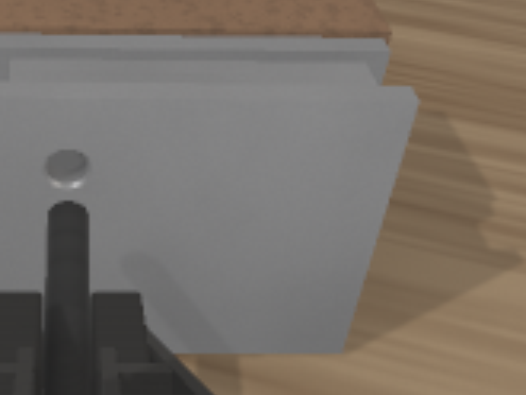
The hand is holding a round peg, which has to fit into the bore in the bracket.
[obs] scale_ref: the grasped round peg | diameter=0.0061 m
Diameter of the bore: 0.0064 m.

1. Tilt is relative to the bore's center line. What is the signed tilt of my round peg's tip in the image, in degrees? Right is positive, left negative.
2°

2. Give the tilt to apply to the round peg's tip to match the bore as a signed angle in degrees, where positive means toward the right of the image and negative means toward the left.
-2°

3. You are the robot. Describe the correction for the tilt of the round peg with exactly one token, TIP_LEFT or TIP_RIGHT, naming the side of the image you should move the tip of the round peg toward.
TIP_LEFT

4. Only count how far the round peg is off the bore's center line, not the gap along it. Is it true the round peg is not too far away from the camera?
No

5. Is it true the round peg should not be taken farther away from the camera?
Yes

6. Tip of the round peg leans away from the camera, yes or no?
No
